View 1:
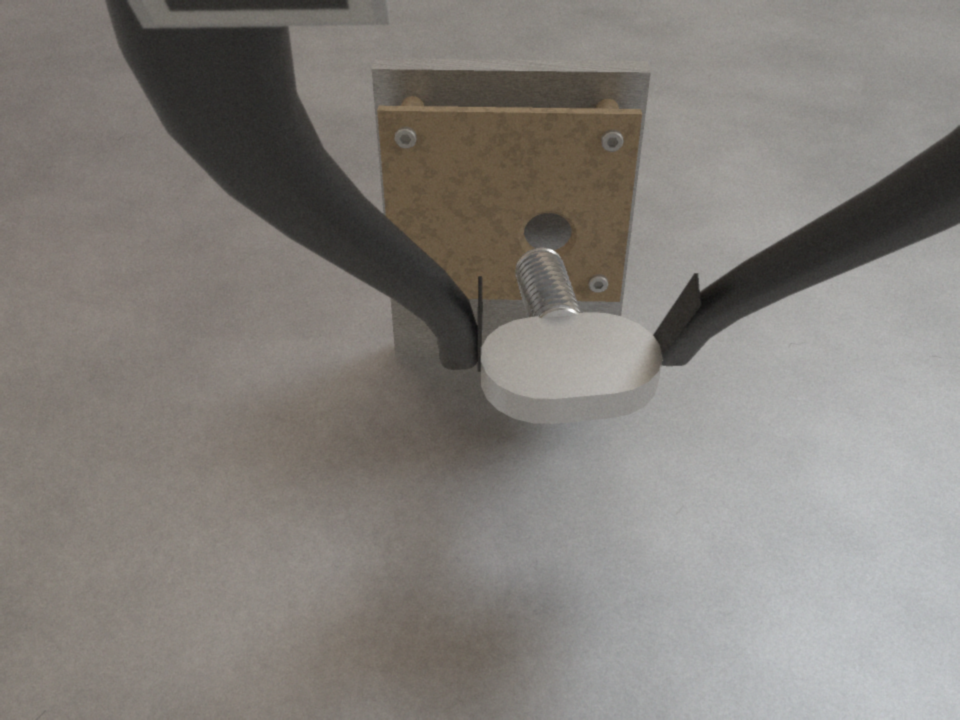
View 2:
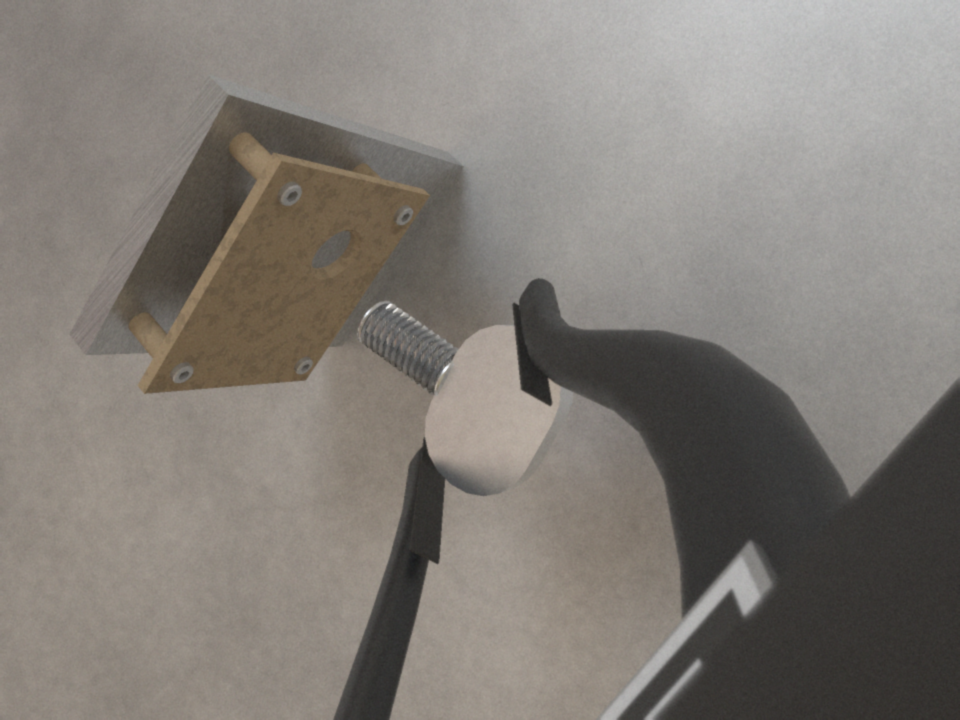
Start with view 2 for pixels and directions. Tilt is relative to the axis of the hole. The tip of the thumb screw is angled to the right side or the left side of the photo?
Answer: It is angled to the left side.
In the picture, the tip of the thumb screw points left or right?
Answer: left
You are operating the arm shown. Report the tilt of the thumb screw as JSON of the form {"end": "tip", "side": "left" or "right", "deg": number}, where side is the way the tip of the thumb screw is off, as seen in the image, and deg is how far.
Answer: {"end": "tip", "side": "left", "deg": 9.2}
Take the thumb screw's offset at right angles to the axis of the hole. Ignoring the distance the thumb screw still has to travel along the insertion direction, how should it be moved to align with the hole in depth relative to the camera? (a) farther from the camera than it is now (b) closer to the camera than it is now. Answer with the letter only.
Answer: a
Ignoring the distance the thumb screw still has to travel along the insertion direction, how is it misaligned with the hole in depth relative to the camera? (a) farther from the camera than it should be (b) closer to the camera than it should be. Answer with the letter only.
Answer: b
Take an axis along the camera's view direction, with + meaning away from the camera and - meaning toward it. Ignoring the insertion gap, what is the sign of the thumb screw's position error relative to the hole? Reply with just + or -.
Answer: -
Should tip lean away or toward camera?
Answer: toward
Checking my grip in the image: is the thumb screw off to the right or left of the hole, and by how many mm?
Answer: Left, 3.7 mm
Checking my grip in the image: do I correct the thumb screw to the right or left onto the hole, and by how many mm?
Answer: Right, 3.7 mm
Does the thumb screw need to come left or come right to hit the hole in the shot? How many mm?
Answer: Right, 3.7 mm
